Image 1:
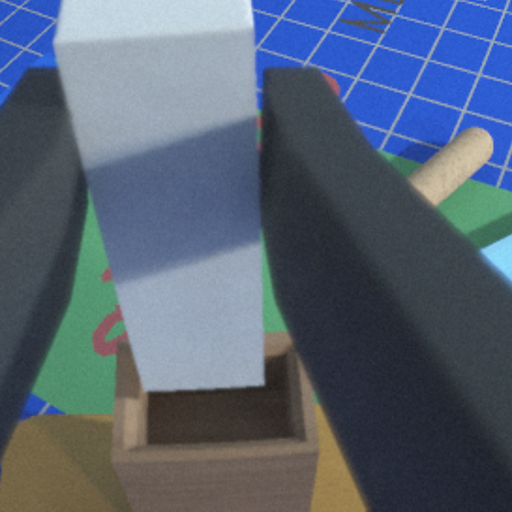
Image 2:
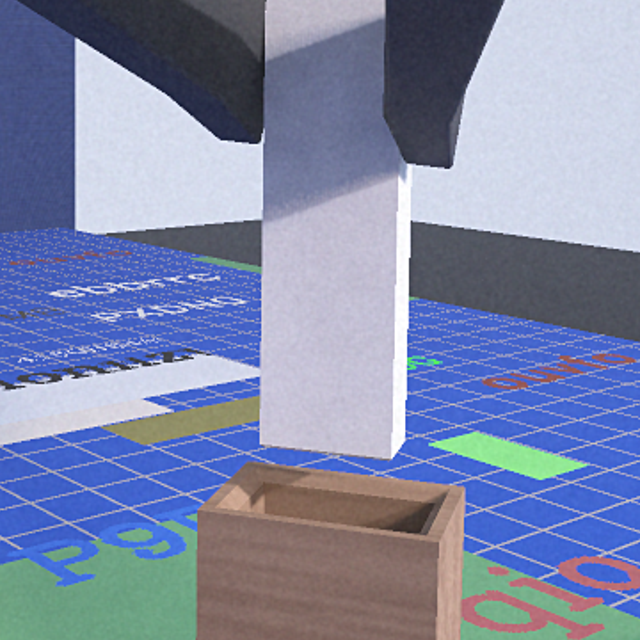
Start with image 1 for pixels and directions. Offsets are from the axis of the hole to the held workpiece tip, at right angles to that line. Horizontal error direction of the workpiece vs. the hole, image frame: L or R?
L
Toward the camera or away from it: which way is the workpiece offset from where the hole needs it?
Away
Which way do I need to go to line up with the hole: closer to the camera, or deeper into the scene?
Closer to the camera.
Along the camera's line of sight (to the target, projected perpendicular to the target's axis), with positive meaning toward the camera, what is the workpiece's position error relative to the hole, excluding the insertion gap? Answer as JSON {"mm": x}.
{"mm": -3}
